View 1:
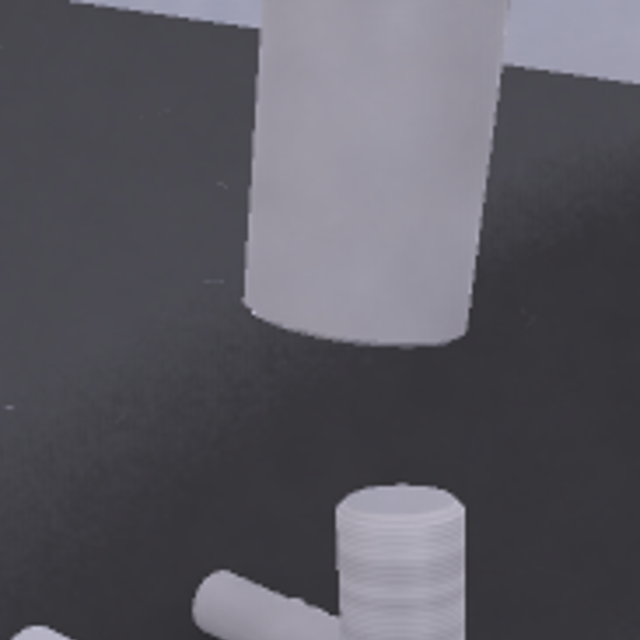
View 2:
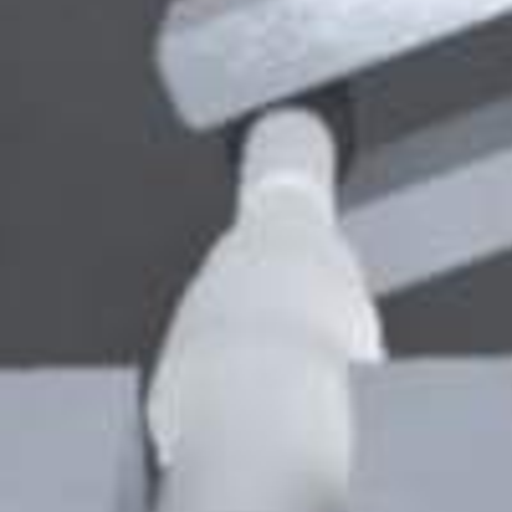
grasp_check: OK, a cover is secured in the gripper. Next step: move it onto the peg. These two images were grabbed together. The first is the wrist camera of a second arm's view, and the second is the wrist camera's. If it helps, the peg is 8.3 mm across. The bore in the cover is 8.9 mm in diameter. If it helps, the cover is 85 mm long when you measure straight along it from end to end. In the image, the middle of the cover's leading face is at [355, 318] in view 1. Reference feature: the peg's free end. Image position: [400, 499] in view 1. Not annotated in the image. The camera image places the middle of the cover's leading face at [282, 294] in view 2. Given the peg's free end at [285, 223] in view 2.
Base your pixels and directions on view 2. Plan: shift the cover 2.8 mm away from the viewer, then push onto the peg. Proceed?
No. That move goes the wrong way. Tilt the cover's tail end 8.6° away from the viewer, pivoting on its leading end. Move the cover 2.8 mm toward the viewer. Then push it straight on.
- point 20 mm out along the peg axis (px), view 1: [392, 159]
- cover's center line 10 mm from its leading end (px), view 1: [372, 143]
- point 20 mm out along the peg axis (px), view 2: [282, 298]
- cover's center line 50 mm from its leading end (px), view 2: [264, 440]
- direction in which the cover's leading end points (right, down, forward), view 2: [0.01, -0.27, 0.96]
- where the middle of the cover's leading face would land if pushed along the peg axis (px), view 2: [284, 253]
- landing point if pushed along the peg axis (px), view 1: [361, 494]
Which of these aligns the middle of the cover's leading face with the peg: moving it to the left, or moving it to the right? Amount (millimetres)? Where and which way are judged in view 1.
right, 2.5 mm
